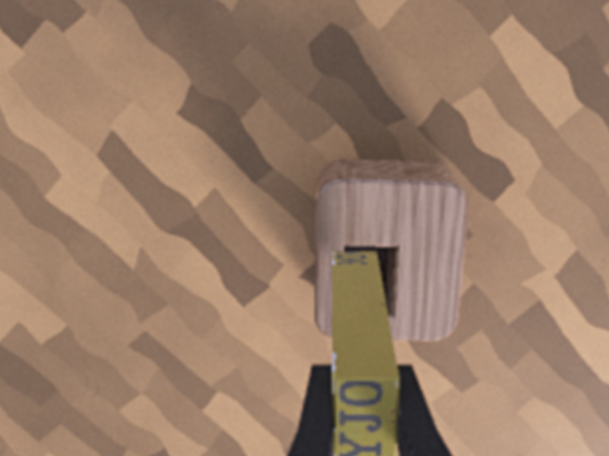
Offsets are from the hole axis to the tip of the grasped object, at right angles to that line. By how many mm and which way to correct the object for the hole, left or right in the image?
4 mm right
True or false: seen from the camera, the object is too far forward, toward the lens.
True
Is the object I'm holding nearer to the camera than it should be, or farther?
It's nearer than it should be.
